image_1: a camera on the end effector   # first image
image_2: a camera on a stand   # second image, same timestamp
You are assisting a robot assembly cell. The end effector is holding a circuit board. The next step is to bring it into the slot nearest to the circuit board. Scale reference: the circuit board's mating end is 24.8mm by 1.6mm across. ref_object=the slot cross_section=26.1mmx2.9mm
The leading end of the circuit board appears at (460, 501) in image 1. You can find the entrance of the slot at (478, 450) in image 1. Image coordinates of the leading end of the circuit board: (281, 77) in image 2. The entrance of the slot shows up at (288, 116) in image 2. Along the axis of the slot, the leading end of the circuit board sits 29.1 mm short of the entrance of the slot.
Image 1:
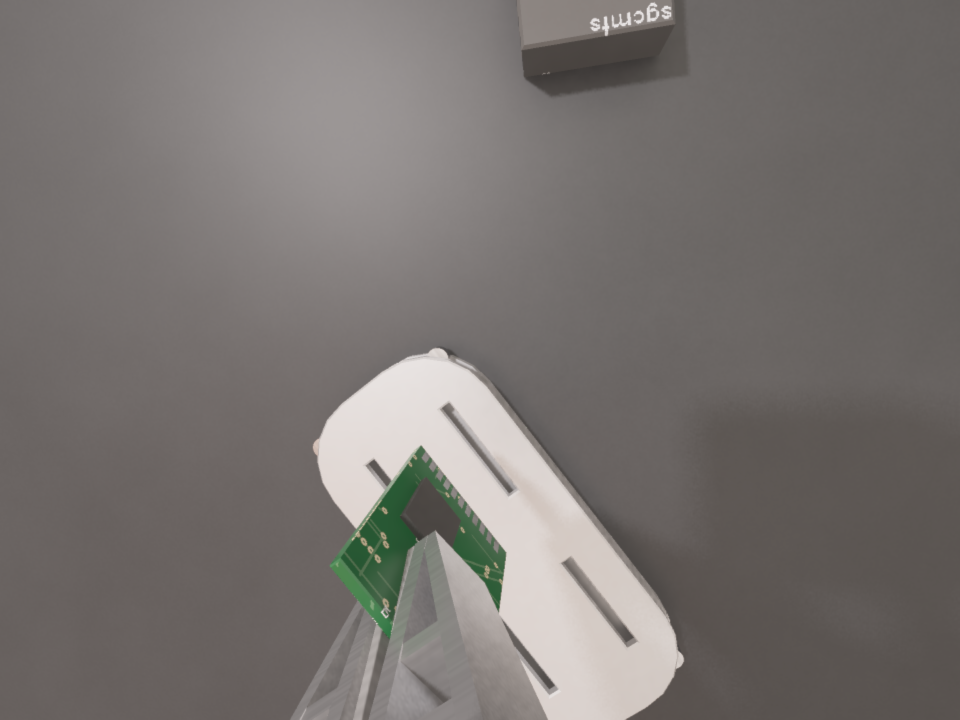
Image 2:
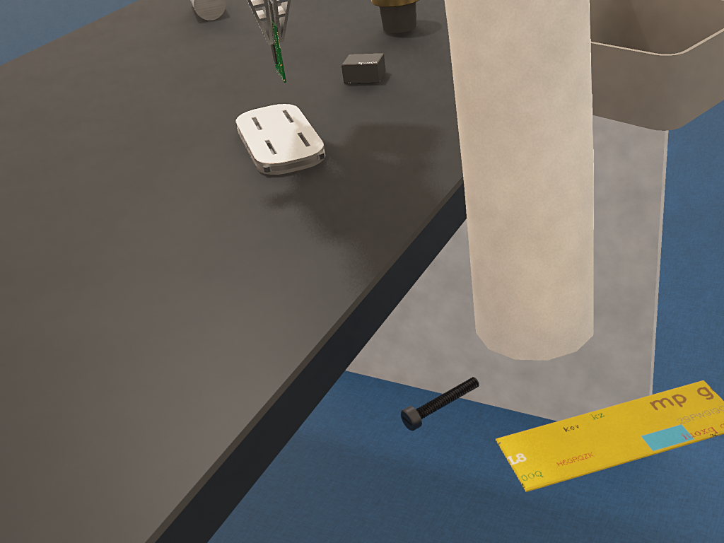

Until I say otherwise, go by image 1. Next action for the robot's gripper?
It's lined up and straight, so guide it straight in.

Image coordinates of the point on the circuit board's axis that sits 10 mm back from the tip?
(451, 526)

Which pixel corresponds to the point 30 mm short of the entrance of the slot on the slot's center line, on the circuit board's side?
(460, 503)

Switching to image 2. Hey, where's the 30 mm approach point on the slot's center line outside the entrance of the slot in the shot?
(281, 76)

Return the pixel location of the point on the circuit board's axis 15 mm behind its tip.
(277, 56)

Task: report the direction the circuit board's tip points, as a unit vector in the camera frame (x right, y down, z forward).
[0.12, 0.84, 0.53]

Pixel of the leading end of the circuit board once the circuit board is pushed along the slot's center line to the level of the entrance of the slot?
(288, 116)

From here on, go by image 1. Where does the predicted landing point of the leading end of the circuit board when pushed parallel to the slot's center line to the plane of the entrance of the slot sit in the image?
(478, 450)
